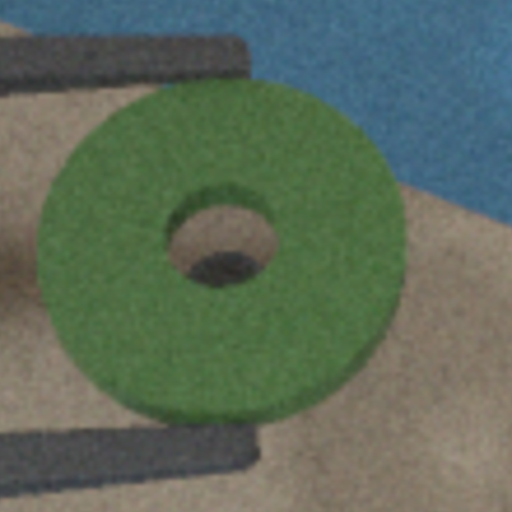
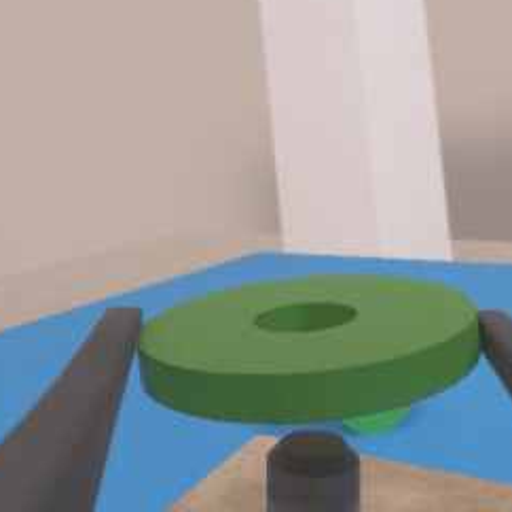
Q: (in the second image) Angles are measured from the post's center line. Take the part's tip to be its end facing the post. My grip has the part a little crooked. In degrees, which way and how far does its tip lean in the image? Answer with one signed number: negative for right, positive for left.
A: -6°

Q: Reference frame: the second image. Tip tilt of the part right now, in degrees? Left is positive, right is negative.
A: -6°

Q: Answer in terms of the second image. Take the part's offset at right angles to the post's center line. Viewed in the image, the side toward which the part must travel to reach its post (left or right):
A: Right
